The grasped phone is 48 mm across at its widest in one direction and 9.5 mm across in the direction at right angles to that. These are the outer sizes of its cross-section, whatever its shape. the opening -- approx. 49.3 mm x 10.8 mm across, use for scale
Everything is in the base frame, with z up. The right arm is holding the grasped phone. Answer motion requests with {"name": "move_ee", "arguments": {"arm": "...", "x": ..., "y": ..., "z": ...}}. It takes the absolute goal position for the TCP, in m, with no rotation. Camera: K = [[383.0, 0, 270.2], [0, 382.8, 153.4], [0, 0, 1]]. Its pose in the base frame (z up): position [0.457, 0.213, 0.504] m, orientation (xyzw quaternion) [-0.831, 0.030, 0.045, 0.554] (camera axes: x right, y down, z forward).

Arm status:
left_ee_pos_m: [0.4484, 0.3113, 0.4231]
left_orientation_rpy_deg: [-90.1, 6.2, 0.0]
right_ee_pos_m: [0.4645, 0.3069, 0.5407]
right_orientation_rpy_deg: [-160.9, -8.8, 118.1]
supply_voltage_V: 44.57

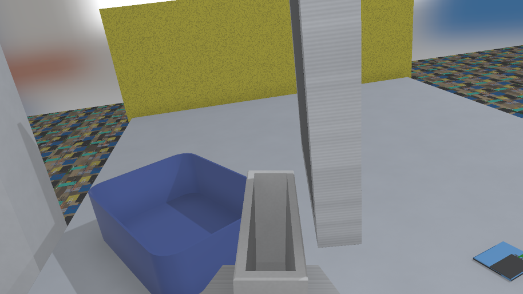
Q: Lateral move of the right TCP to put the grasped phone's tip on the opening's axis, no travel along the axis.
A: {"name": "move_ee", "arguments": {"arm": "right", "x": 0.4495, "y": 0.3041, "z": 0.5423}}

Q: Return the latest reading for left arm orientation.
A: [-90.1, 6.2, 0.0]

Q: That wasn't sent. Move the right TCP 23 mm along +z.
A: {"name": "move_ee", "arguments": {"arm": "right", "x": 0.4645, "y": 0.3069, "z": 0.5637}}
